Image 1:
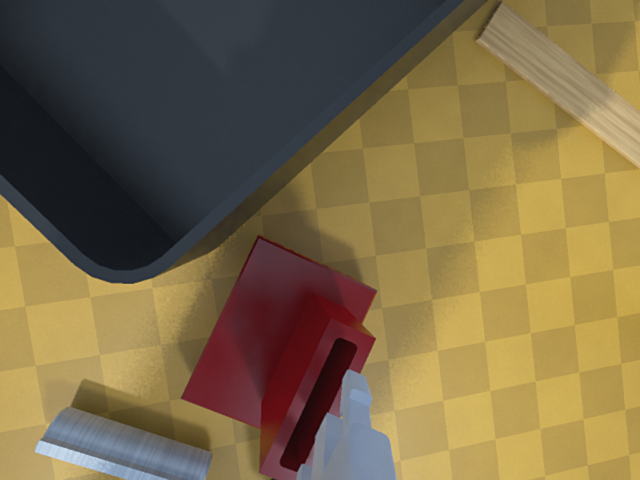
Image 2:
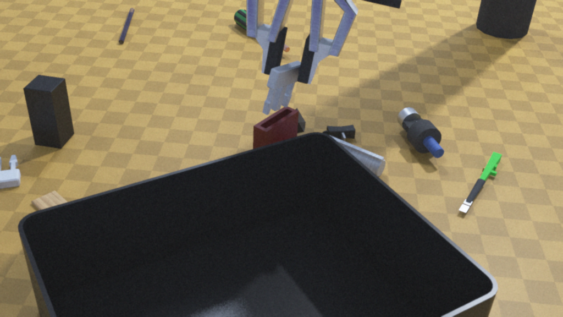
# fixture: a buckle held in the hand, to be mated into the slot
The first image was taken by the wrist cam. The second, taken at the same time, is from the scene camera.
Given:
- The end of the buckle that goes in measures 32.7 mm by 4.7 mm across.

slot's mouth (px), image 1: [318, 404]
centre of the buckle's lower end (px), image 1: [330, 427]
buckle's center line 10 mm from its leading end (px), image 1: [329, 459]
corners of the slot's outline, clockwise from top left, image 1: [337, 335], [359, 345], [300, 473], [277, 465]
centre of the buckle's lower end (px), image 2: [275, 109]
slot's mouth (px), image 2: [276, 118]
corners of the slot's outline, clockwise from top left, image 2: [259, 125], [286, 108], [293, 111], [265, 128]
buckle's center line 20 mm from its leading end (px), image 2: [282, 86]
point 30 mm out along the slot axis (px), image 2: [278, 83]
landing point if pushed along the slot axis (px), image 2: [274, 116]
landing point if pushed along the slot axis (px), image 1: [326, 413]

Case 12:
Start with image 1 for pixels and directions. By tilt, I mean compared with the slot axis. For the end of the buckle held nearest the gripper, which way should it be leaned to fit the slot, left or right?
right

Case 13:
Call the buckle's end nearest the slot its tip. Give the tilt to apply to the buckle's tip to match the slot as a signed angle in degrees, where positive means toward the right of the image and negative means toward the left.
-13°

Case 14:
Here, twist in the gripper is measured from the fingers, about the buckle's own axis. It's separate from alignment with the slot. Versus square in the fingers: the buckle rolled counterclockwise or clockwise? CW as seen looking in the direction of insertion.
clockwise

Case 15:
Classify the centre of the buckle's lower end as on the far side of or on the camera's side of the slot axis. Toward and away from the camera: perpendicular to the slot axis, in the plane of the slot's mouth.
far side

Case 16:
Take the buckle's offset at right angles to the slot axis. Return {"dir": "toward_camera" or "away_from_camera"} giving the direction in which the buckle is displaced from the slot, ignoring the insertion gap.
{"dir": "away_from_camera"}

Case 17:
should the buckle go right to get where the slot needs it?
no

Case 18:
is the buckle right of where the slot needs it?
yes

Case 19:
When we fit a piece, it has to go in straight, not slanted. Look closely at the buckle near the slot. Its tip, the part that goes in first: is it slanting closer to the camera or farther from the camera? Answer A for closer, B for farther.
A

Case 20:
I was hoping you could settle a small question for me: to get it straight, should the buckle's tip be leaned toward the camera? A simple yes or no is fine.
No

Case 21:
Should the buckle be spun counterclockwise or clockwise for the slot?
Clockwise

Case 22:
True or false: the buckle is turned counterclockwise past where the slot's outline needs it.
True
